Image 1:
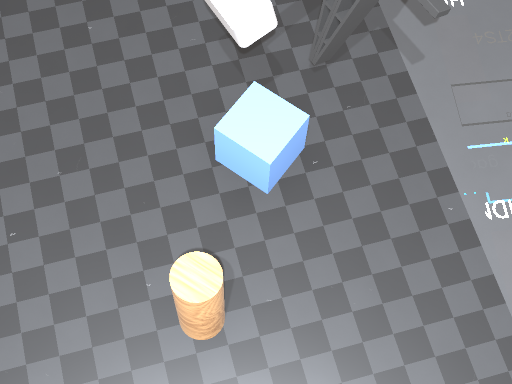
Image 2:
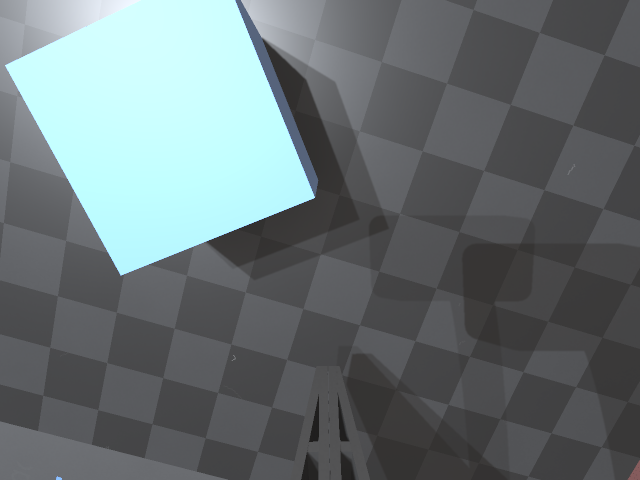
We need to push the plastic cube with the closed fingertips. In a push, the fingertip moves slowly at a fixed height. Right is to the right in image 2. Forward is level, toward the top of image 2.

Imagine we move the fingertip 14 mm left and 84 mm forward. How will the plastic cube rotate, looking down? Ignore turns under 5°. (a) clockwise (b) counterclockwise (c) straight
b
